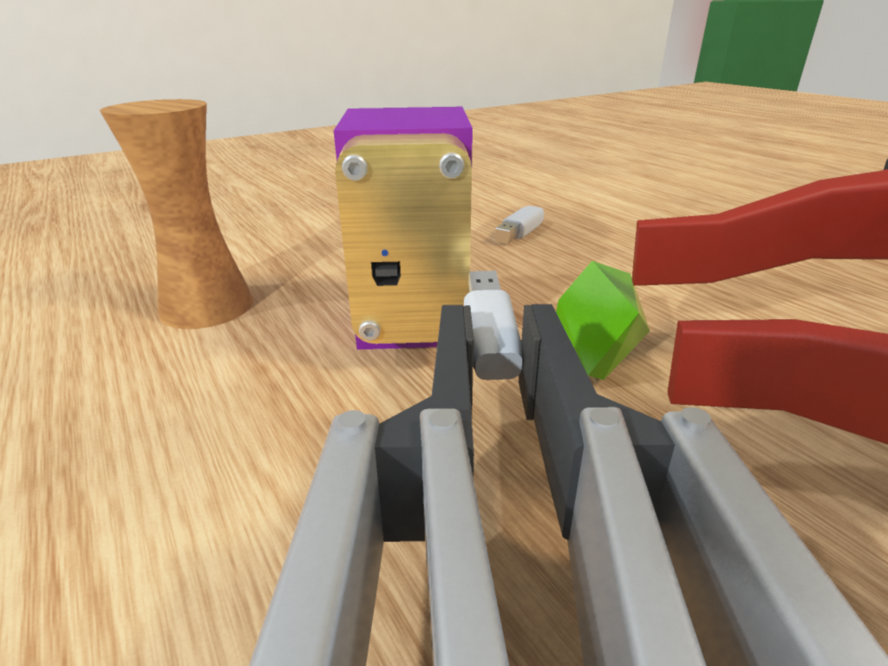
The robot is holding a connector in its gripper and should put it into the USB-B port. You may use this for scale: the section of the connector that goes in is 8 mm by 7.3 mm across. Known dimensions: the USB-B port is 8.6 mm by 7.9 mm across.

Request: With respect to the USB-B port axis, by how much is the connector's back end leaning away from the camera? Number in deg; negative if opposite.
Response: 6
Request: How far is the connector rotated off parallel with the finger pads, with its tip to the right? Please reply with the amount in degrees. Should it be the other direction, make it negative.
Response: -2
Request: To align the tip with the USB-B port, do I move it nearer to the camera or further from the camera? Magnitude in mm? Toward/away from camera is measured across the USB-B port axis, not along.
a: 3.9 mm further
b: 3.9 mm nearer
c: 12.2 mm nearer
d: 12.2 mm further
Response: b
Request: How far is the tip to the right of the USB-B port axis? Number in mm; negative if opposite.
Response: 28.2
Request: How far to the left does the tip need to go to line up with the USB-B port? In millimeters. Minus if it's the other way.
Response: 28.2
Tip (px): (482, 281)
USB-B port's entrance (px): (386, 273)
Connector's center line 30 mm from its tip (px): (494, 343)
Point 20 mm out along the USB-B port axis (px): (382, 305)
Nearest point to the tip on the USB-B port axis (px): (386, 275)
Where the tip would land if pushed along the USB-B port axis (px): (481, 279)
